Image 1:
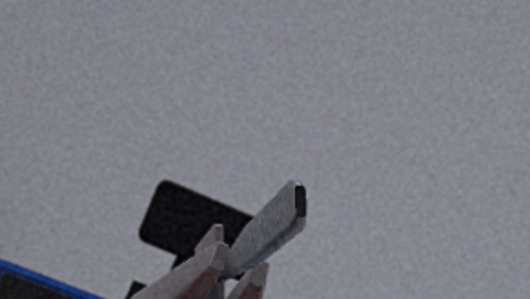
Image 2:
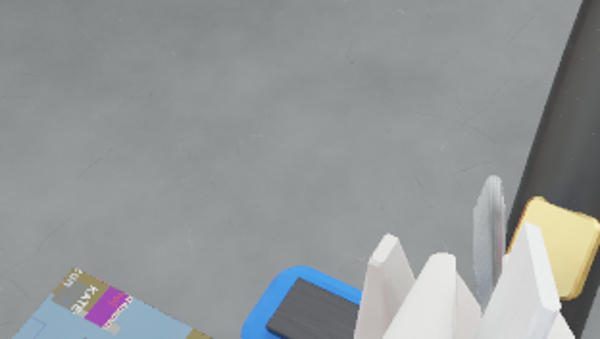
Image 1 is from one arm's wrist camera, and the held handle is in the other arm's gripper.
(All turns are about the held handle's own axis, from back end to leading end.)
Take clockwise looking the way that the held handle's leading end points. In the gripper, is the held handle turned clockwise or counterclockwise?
clockwise
